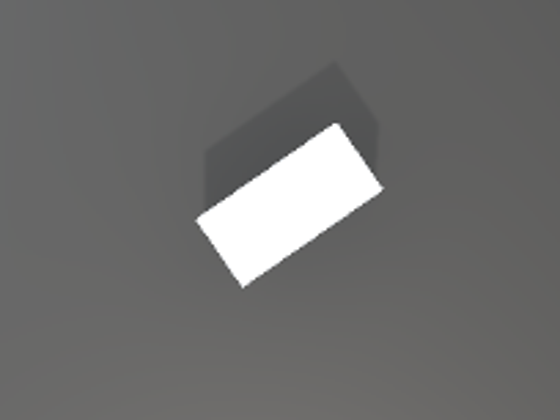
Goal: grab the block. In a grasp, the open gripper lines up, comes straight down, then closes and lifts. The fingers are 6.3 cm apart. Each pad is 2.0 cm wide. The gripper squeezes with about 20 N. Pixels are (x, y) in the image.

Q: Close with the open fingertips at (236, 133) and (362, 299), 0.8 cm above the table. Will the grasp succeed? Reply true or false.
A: true
